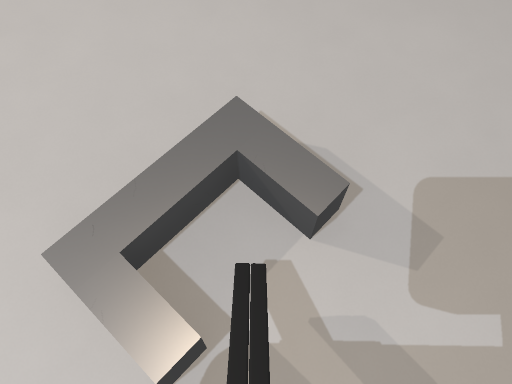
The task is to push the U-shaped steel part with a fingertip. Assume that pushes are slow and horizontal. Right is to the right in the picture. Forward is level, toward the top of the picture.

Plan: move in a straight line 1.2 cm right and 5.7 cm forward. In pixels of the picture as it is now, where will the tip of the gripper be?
(282, 125)

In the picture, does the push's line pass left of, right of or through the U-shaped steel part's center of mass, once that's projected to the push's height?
Right of it

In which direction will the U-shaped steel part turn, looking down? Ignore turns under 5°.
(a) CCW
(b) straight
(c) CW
a
